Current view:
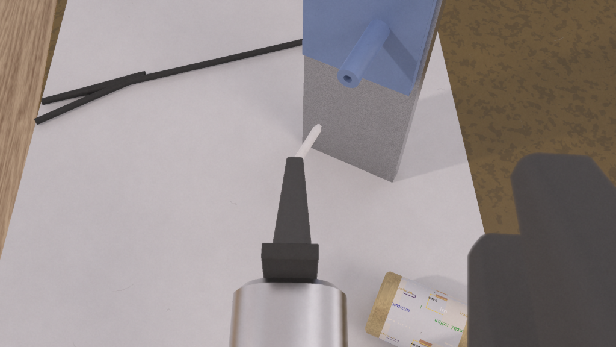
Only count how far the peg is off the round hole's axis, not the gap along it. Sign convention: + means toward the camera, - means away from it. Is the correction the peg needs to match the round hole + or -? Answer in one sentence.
The correction is +.

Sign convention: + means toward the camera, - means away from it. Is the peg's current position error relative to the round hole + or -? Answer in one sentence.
The error is -.
